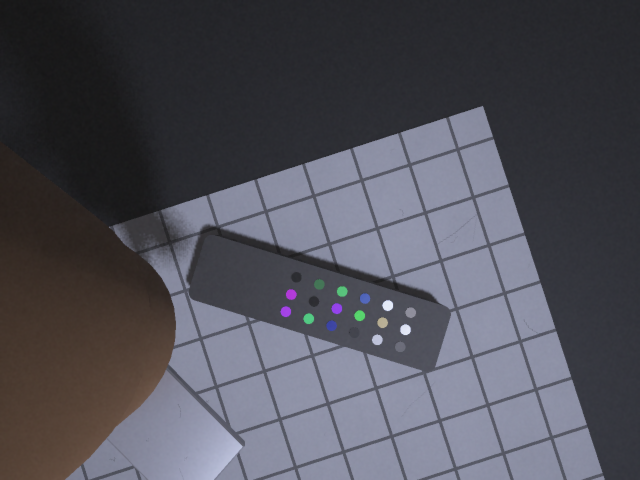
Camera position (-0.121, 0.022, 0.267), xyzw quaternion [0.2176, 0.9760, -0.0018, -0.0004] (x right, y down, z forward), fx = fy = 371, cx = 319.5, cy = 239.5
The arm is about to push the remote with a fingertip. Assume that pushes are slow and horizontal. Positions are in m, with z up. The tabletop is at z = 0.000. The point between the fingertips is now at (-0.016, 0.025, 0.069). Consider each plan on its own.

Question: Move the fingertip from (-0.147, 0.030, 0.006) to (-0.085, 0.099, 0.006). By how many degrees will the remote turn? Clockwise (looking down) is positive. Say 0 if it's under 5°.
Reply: 41

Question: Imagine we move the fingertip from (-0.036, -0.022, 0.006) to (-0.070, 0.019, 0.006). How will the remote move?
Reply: It slides along with almost no turn.

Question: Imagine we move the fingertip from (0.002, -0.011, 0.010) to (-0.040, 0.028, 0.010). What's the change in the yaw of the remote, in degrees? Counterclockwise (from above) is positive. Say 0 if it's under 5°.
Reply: 0
